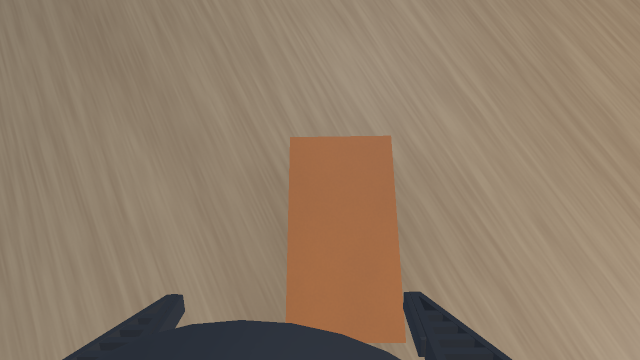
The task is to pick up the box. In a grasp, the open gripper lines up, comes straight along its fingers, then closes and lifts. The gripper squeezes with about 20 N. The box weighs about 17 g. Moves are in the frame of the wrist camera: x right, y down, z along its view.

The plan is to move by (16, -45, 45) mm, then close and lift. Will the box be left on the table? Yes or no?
Yes

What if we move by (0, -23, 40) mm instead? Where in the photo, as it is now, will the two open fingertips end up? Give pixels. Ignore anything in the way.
(222, 207) and (379, 204)

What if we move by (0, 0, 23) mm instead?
(208, 280) and (387, 278)
